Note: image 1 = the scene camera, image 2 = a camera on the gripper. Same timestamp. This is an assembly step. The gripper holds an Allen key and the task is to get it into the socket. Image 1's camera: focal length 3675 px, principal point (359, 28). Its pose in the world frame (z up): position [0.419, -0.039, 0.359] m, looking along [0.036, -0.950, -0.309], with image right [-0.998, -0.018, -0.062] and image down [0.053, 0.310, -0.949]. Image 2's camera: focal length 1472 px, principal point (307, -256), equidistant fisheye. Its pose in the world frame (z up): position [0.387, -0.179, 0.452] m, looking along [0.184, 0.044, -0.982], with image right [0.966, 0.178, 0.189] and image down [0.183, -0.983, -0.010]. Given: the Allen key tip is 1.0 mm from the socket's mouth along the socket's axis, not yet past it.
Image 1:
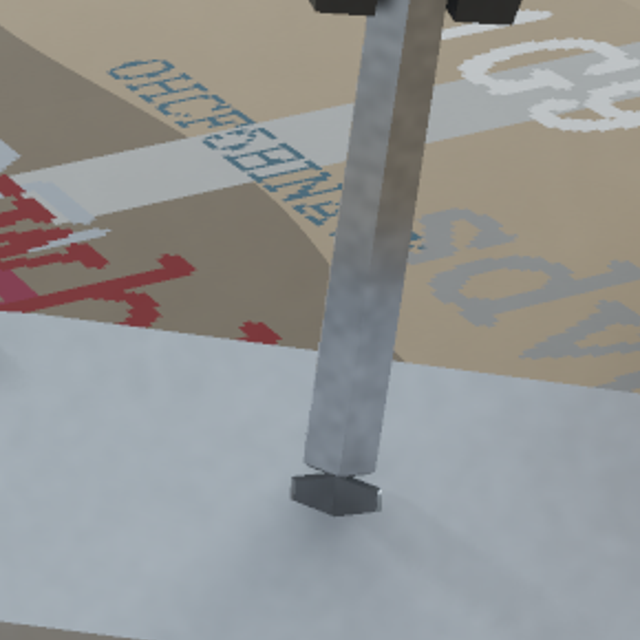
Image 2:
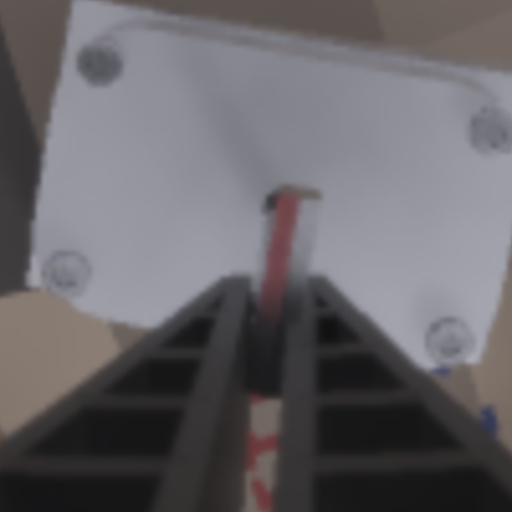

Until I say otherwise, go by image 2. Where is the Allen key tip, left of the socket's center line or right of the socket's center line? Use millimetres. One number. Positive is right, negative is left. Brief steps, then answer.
Leading end at (279, 225), socket at (282, 208)
Gap along the axis ≈ 1.0 mm
Pushed straight in, it lands at (279, 223)
Its miss has a component of 1.5 px left
Scale that way ≈ 7.65 px/mm
Offset = 1.5 / 7.65 = 0.2 mm
Answer: -0.2
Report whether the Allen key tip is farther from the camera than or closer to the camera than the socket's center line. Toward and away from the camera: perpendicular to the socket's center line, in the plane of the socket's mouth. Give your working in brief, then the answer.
Image 2: leading end at (279, 225), socket at (282, 208)
Image 1: leading end at (339, 462), socket at (336, 493)
Let g be the gap along the axis, d the offset away from image 2's camera, and s the offset to the right in image 2
s ≈ -0.2 mm
In image 2 it looks 2.3 mm out along the axis: 0.27 g + 0.96 d = 2.3
In image 1 it looks 1.8 mm out along the axis: 0.9 g + 0.42 d - 0.06 s = 1.8
Solving: g = 1.0 mm, d = 2.1 mm
Answer: farther
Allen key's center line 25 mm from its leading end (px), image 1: (399, 55)
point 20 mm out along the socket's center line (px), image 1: (384, 168)
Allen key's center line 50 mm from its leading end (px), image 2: (268, 360)
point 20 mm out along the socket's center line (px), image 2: (279, 252)
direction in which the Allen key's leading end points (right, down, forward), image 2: [0.00, 0.05, 1.00]
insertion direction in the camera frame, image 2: [0.00, 0.05, 1.00]
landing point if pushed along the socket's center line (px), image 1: (336, 478)
